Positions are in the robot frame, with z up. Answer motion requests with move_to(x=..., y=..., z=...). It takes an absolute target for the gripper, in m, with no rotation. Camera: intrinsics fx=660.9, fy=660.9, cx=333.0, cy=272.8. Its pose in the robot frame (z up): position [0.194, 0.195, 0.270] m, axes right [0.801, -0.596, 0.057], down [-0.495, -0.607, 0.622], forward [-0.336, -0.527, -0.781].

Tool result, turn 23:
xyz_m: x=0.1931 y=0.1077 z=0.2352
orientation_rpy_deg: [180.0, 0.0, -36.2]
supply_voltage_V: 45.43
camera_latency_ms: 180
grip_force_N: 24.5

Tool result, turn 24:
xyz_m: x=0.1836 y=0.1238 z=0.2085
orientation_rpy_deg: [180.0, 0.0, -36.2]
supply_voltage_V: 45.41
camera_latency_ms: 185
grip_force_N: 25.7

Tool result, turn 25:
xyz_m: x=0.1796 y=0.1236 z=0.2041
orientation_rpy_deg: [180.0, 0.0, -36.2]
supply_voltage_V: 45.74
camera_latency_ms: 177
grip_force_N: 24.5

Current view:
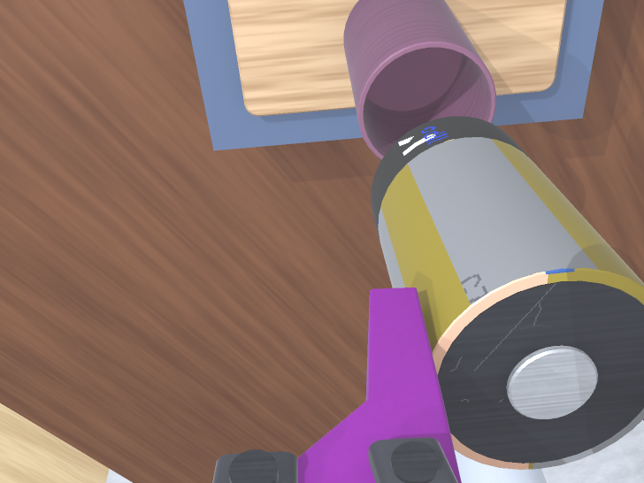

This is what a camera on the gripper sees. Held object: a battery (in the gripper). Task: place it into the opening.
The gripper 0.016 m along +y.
move_to(x=0.1796, y=0.1396, z=0.2041)
